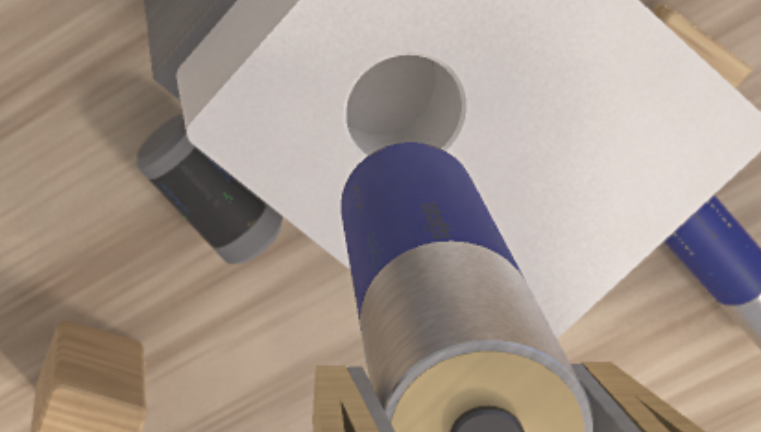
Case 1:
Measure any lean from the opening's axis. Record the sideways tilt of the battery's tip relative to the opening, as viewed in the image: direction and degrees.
Right, 7.0°
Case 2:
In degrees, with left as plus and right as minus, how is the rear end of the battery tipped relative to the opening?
+7.0°
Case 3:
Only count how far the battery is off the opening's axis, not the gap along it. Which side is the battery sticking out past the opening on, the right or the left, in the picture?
left
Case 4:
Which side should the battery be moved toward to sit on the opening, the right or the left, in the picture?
right
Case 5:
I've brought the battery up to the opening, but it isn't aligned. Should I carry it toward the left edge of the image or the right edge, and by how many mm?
The right edge, 7 mm
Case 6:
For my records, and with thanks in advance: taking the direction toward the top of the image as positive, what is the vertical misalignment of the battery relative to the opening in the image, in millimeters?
-3 mm
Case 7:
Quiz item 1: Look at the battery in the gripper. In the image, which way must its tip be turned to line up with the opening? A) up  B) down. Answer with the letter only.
A
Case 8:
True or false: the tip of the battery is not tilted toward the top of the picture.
True
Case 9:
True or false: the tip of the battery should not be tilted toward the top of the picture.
False
